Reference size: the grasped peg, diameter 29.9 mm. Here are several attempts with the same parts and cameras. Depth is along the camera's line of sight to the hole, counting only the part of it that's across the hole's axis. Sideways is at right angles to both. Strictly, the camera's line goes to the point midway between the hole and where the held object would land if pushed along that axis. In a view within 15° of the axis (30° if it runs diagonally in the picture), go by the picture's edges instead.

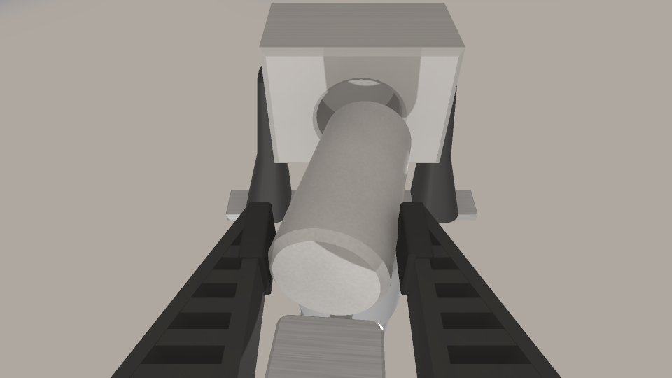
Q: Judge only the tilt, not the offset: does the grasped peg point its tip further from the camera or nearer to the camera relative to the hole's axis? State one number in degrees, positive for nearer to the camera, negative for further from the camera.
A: -6.7
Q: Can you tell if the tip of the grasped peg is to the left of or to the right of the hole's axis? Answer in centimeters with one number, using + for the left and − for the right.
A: -0.26
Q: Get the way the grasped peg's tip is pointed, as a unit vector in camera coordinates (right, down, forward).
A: [0.21, -0.61, 0.76]

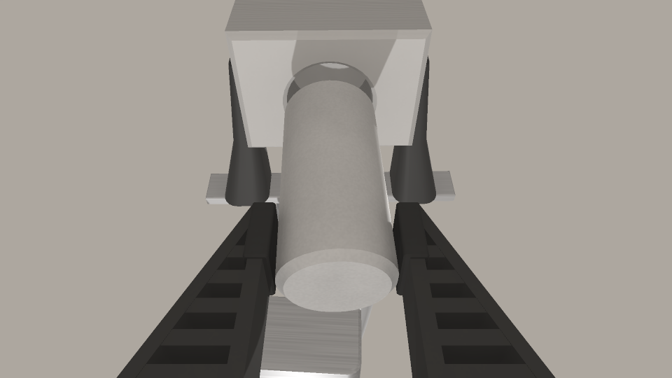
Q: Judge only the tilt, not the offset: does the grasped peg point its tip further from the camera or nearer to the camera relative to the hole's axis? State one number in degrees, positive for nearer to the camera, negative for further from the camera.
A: 3.0
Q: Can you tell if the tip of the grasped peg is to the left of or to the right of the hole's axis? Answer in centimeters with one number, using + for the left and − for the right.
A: 0.02
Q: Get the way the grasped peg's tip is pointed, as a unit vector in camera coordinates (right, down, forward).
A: [-0.04, -0.77, 0.64]

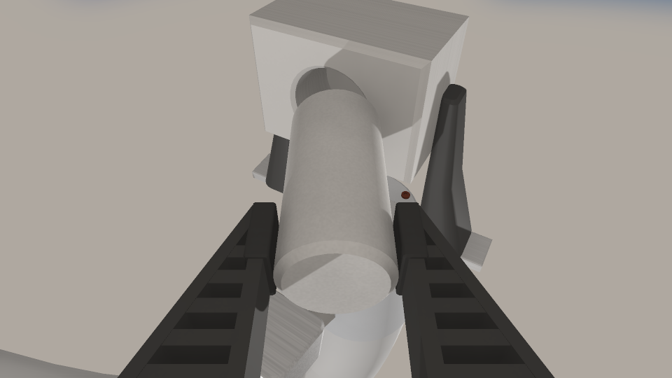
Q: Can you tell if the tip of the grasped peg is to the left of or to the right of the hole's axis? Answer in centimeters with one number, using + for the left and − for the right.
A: -0.48
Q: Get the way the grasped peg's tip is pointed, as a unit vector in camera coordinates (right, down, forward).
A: [0.00, -0.71, 0.71]

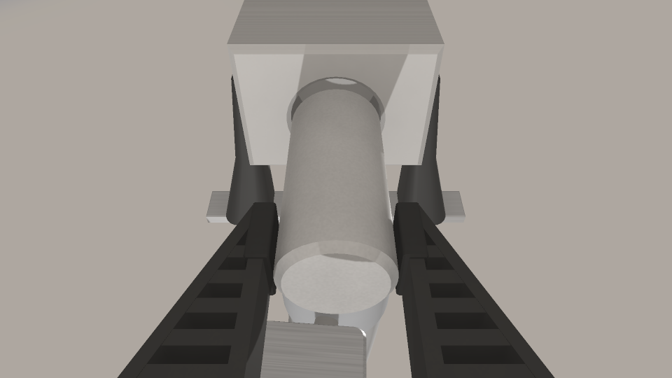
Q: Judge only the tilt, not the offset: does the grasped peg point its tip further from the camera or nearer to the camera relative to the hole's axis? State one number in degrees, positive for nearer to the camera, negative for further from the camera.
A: 0.0
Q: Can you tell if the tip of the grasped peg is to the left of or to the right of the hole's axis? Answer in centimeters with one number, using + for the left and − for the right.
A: 0.00
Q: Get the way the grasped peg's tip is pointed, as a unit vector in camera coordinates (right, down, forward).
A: [0.00, -0.71, 0.71]

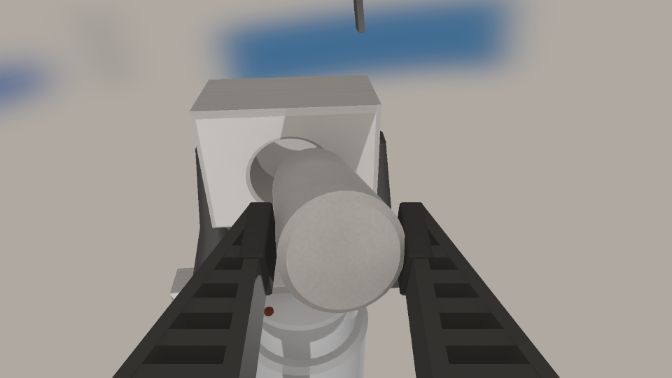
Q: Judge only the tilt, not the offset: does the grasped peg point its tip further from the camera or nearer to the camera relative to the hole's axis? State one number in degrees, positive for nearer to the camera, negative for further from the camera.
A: -16.5
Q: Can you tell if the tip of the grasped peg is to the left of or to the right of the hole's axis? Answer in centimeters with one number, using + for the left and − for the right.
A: -0.79
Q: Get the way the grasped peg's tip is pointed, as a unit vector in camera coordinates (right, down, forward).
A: [-0.16, -0.25, 0.96]

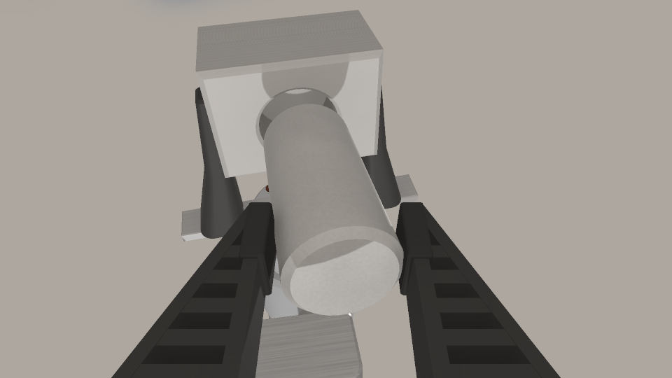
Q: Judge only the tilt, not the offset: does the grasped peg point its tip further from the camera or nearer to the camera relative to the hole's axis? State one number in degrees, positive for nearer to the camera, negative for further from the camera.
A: -6.6
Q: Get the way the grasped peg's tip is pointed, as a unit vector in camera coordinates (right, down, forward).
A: [-0.20, -0.59, 0.78]

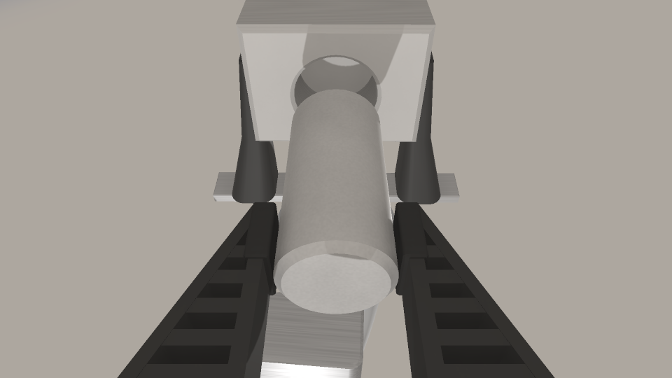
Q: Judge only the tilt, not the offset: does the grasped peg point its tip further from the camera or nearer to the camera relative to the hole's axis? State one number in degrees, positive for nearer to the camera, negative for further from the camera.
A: 0.0
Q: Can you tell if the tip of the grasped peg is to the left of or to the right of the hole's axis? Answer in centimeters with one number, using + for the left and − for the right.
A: -0.02
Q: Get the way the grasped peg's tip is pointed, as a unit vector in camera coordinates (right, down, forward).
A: [0.00, -0.71, 0.71]

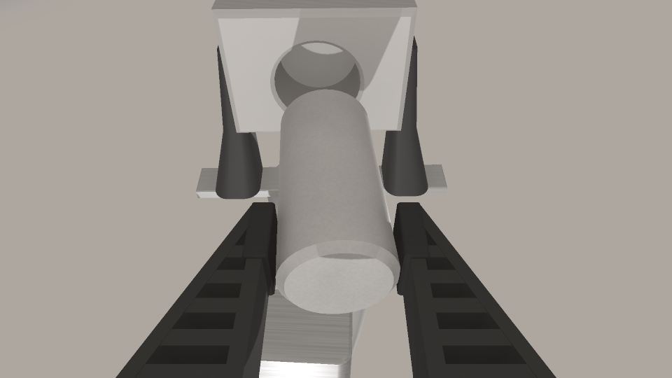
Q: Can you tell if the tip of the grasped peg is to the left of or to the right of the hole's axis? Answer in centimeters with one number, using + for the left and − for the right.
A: -0.26
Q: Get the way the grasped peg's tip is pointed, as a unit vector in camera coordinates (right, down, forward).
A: [-0.07, -0.70, 0.71]
